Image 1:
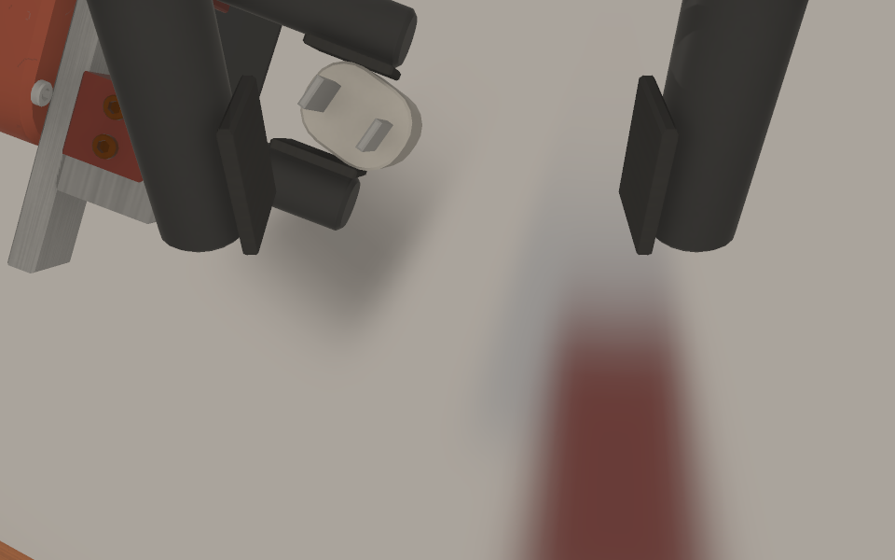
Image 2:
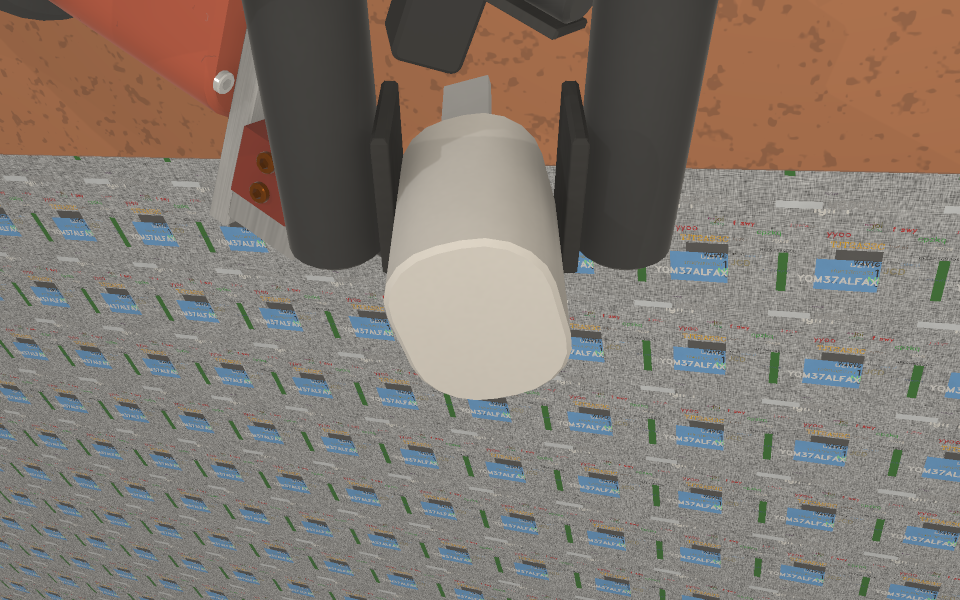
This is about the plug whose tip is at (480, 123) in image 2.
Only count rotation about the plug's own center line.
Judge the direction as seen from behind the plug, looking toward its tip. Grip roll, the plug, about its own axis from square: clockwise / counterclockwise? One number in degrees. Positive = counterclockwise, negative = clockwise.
+16

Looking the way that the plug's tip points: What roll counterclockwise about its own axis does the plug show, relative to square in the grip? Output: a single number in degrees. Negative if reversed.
+16

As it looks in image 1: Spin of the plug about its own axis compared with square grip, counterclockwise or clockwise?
clockwise

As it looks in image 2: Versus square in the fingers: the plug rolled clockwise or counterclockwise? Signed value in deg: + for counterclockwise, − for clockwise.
+16
